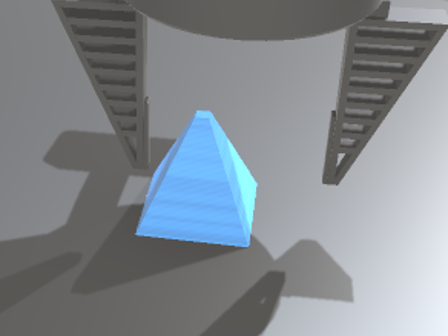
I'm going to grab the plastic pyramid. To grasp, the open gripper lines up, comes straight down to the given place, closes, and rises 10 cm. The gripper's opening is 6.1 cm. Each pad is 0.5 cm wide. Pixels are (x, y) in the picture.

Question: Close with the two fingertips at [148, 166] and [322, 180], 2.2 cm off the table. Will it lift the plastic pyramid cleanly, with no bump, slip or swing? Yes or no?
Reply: Yes
